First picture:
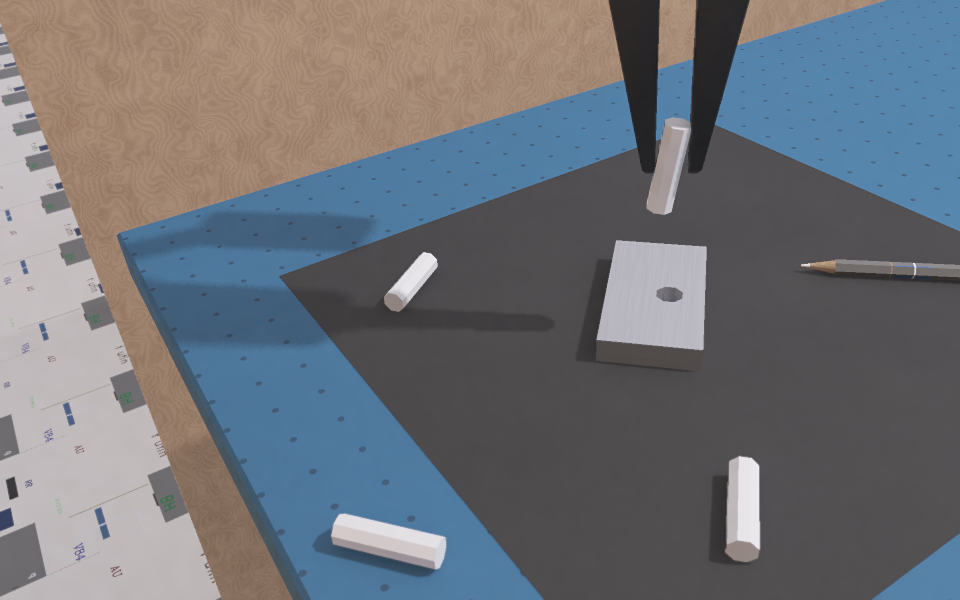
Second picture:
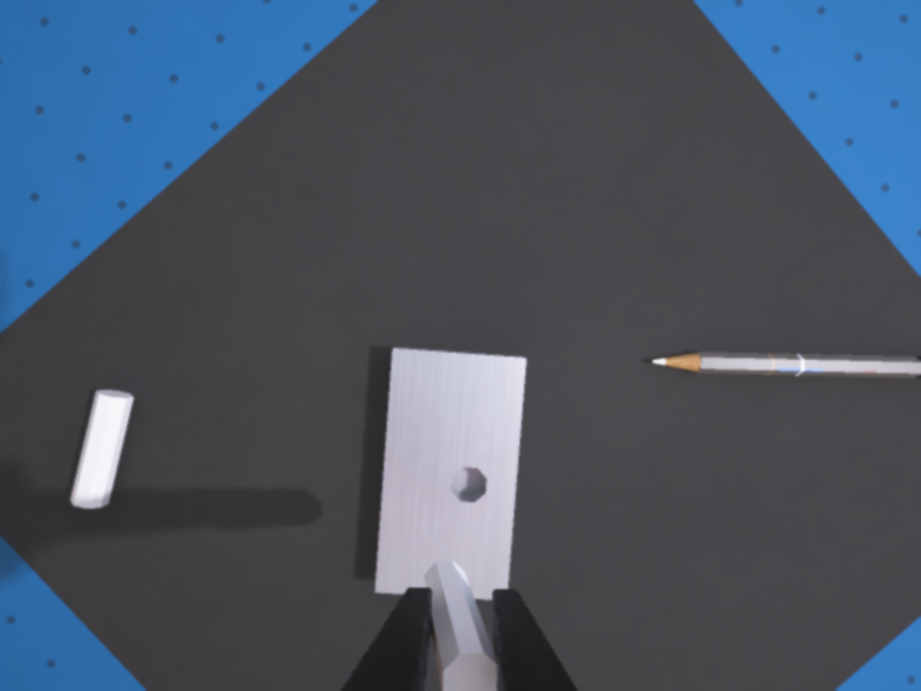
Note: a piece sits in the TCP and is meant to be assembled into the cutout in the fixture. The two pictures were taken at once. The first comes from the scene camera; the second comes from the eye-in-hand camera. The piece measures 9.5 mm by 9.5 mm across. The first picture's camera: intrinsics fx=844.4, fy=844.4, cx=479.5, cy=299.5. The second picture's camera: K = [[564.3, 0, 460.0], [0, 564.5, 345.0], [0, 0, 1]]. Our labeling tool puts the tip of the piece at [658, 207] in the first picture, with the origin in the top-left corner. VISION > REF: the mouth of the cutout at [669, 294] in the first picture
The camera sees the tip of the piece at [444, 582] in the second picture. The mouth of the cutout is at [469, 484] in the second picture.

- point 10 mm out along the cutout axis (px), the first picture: [671, 274]
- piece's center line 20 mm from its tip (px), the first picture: [669, 161]
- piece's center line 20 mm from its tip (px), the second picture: [457, 629]
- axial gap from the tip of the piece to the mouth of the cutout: 47 mm
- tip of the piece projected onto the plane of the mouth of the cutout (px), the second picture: [444, 513]
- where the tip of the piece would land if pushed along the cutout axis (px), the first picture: [651, 305]

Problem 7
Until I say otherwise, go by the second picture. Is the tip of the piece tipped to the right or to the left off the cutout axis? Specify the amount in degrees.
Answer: left, 7.5°

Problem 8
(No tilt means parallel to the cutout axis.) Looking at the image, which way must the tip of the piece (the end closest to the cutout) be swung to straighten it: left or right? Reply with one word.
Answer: right

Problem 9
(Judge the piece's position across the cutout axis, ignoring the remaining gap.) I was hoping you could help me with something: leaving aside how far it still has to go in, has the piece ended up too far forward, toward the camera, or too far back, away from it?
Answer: back

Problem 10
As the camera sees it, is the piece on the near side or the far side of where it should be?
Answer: the far side

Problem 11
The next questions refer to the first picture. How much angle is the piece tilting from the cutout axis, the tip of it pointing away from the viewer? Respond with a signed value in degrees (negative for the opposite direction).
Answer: +0.4
